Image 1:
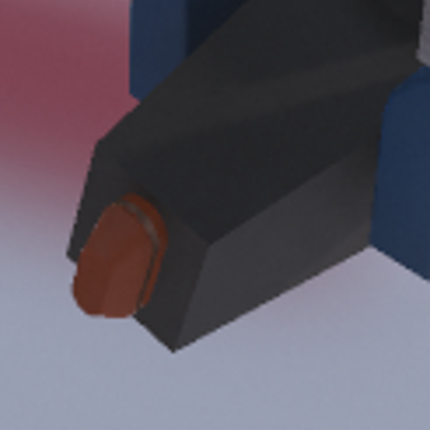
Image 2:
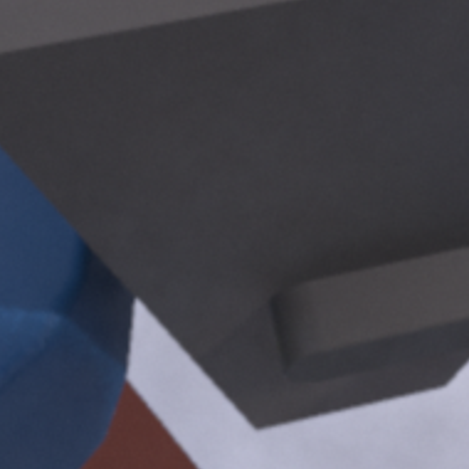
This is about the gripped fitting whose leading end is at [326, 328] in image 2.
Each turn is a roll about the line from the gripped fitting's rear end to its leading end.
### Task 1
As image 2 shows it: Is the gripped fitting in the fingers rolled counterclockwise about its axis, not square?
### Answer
Yes
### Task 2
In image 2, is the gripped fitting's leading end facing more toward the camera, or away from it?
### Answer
Away
